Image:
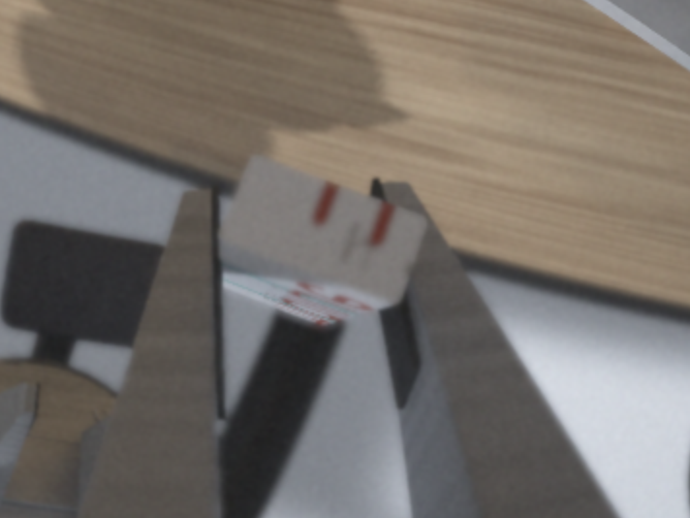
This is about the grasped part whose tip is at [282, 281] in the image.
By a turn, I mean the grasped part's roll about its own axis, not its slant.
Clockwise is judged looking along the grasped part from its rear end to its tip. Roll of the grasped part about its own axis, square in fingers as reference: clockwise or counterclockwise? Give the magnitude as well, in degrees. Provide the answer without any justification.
24° clockwise
